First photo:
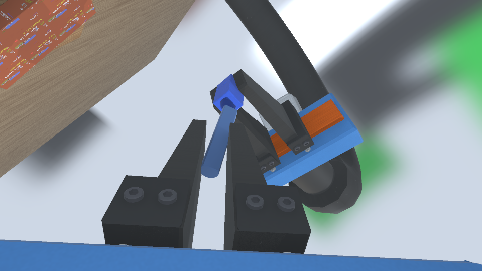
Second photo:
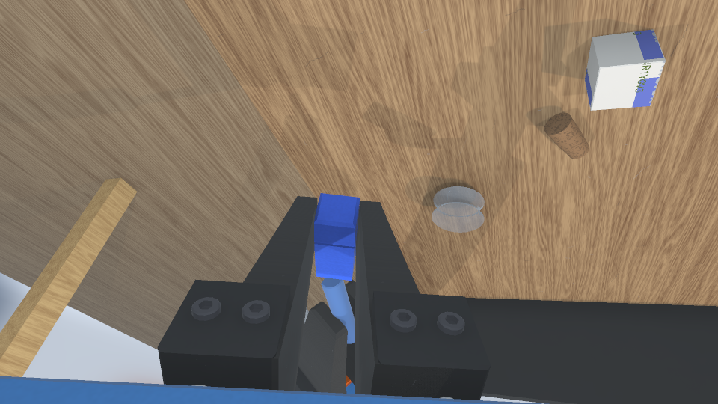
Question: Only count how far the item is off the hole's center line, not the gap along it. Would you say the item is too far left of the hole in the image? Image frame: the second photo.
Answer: Yes
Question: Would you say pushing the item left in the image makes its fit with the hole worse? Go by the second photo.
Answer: Yes
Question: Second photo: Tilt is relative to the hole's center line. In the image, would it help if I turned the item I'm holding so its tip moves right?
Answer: Yes
